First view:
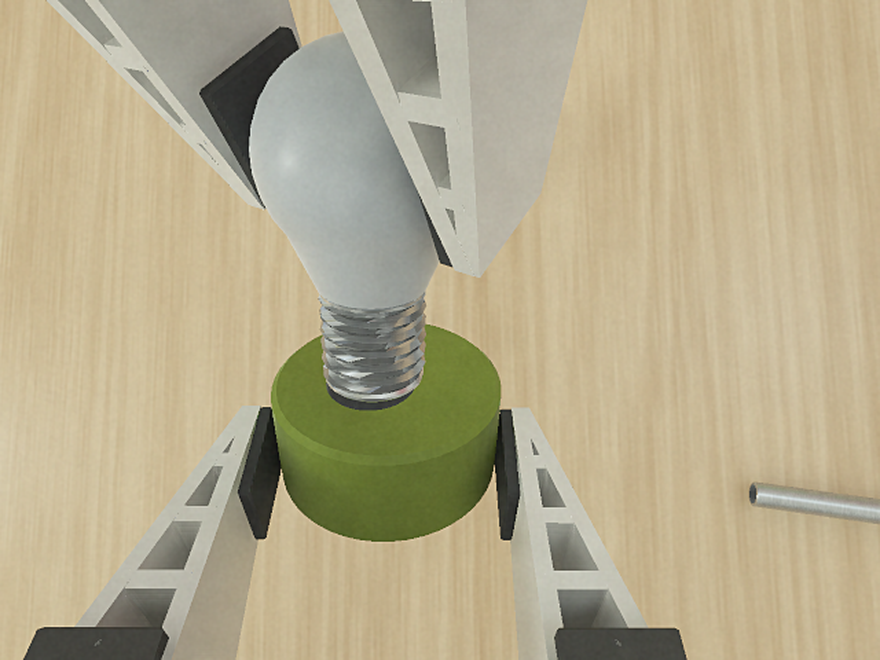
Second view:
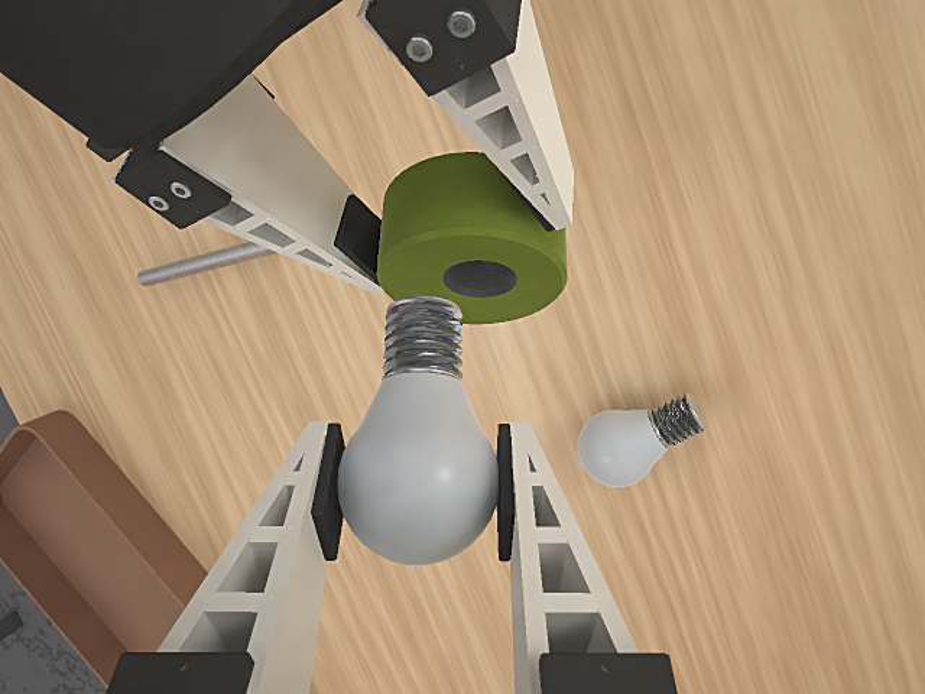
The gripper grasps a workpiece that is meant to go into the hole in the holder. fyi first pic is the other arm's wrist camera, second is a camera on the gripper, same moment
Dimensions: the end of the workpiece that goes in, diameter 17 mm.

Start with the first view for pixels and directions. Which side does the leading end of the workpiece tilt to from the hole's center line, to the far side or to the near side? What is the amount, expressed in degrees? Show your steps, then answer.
Leading end at [374, 374]
30 mm back along its center line: [370, 201]
If it were straight, that would be at [367, 204]
The difference has a component of 3.8 px to the far side
At about 2.63 px/mm, that's 3.8 / 2.63 = 1.4 mm
Its tail end leans asin(1.4 / 30) = 3° that way, so its leading end points to the near side
Answer: near side, 3°
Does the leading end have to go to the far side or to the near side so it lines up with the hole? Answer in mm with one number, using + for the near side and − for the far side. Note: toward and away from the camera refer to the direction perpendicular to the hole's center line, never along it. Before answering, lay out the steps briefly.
The first view: leading end at [374, 374], hole at [371, 381]
The second view: leading end at [424, 310], hole at [479, 280]
Let g be the gap along the axis, d the offset away from the first view's camera, and s the offset to the right in the first view
s ≈ 0.6 mm
In the first view it looks 1.2 mm out along the axis: 0.79 g + 0.61 d = 1.2
In the second view it looks -11.8 mm across the axis (right is positive): 0.66 d - 0.75 s = -11.8
Solving: g = 14.8 mm, d = -17.2 mm
Answer: -17.2
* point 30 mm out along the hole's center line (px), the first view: [365, 247]
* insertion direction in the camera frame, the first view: [-0.03, 0.84, 0.54]
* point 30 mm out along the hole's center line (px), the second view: [477, 396]
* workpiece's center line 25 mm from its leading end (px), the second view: [421, 423]
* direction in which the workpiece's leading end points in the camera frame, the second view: [0.00, -0.93, 0.37]
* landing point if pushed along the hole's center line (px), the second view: [427, 251]
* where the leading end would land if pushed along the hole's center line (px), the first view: [377, 439]
